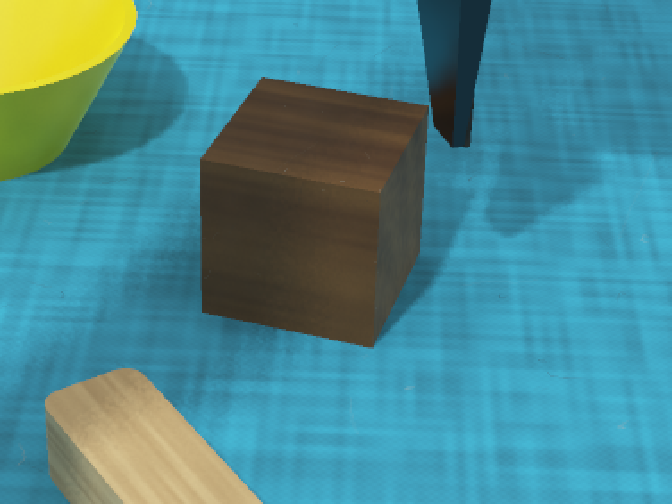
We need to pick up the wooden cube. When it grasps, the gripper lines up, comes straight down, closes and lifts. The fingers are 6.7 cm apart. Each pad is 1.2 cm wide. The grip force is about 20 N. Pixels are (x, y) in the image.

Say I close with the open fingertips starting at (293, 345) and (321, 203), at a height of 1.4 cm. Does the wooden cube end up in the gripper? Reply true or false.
false
